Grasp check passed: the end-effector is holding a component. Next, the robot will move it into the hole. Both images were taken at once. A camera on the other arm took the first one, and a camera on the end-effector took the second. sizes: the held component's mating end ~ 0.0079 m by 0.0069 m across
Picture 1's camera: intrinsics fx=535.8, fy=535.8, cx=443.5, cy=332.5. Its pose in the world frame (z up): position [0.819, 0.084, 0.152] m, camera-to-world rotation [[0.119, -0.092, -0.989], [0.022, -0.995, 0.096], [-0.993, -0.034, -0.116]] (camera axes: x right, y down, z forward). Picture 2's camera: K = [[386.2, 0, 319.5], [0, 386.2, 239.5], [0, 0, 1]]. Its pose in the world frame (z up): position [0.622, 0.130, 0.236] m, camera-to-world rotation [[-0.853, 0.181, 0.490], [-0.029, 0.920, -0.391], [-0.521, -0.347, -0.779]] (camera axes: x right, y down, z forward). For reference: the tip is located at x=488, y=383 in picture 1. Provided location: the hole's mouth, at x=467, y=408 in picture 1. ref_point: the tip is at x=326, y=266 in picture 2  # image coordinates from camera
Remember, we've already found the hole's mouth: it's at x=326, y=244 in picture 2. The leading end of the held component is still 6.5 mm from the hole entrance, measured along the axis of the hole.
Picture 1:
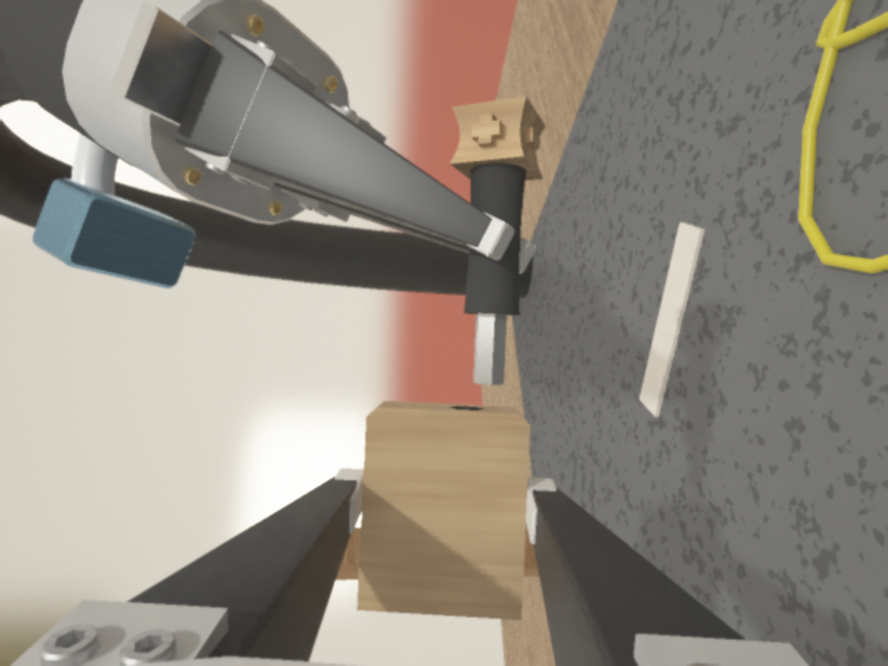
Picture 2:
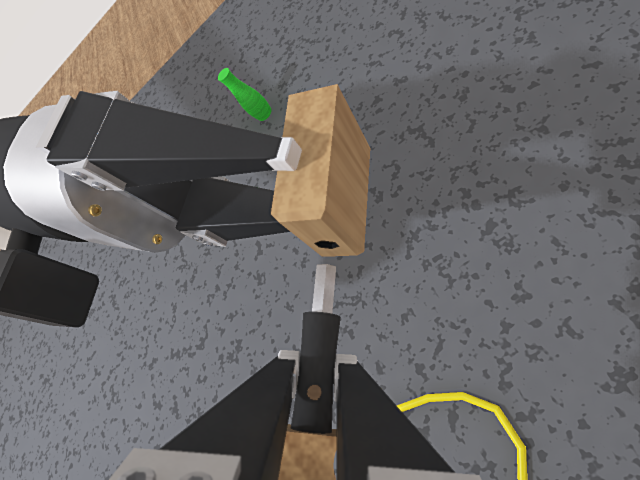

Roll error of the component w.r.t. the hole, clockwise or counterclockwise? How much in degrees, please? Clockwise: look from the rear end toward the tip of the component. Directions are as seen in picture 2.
Clockwise, 23 degrees
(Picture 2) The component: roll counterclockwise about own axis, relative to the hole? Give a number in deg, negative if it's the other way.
-23
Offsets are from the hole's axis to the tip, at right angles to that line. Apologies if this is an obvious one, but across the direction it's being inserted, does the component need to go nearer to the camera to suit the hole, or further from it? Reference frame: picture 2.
nearer
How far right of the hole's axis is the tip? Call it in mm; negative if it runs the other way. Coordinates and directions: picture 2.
0.6
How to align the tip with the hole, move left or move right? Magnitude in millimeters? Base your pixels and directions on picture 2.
Left, 0.6 mm
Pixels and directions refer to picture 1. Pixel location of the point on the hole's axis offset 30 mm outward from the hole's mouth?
x=472, y=288
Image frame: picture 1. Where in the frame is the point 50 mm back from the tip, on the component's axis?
x=497, y=181
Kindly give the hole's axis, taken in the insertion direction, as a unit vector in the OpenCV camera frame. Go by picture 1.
[-0.05, 1.00, -0.01]
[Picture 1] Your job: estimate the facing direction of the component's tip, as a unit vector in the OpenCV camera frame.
[-0.05, 1.00, -0.01]
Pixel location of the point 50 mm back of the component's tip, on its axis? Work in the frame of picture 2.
x=312, y=421
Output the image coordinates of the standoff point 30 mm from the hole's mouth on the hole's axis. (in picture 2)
x=318, y=332
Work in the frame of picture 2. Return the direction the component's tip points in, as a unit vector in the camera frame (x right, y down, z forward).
[0.10, -0.94, 0.34]
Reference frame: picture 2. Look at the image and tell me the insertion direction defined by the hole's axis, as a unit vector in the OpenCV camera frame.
[0.10, -0.94, 0.34]
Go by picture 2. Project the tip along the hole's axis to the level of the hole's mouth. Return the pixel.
x=328, y=249
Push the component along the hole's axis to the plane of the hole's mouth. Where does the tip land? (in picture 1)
x=487, y=409
